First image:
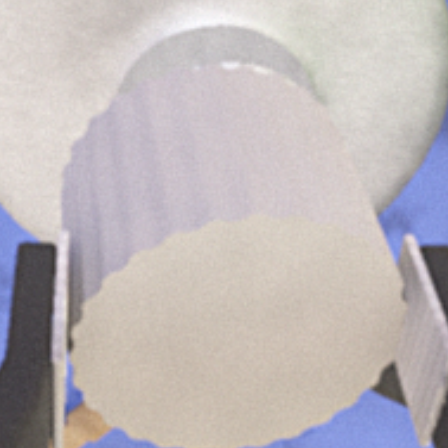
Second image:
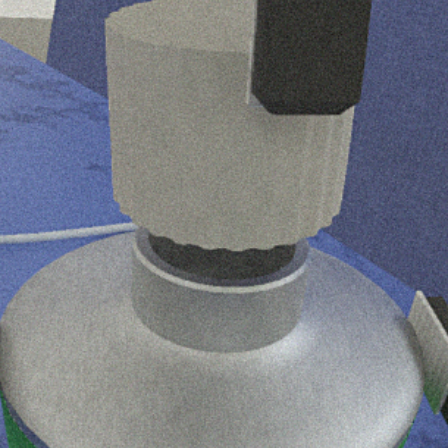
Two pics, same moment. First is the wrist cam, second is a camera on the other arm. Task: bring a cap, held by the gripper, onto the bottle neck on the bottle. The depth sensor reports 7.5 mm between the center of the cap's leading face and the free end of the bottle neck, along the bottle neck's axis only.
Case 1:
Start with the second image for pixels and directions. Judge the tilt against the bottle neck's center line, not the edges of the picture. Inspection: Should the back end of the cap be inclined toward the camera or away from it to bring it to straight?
The back end should be inclined 4° away from the camera.
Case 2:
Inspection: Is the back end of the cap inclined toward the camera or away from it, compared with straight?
The back end is inclined 4° toward the camera.
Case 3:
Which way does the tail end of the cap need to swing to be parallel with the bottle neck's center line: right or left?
right
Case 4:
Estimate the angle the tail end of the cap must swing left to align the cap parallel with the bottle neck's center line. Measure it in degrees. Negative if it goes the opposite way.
-2
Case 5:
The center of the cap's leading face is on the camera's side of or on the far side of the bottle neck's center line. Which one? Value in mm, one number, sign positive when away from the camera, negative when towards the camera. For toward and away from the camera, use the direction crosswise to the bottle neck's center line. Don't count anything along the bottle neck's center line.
3.4
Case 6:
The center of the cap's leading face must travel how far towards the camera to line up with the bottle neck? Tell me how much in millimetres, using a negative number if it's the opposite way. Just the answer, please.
3.4
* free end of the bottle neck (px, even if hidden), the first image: [223, 161]
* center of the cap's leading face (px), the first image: [205, 188]
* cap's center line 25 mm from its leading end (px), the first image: [238, 334]
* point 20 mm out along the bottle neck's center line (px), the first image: [242, 259]
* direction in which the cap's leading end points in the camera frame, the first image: [-0.02, -0.56, 0.83]
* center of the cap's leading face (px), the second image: [227, 187]
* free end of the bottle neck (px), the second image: [222, 239]
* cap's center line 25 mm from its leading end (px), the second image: [233, 31]
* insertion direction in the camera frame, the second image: [0.00, 0.89, 0.46]
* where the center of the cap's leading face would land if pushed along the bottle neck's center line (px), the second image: [223, 229]
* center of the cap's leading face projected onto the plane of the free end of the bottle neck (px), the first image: [199, 154]
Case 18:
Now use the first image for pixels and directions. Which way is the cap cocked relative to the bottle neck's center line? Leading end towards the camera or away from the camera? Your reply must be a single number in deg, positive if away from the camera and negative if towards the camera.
-3
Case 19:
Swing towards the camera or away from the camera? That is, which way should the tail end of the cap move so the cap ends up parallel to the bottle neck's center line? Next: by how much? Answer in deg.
towards, 3 degrees
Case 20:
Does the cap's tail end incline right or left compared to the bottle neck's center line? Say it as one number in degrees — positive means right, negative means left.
2
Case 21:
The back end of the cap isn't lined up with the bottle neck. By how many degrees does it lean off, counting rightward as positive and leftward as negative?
+2°
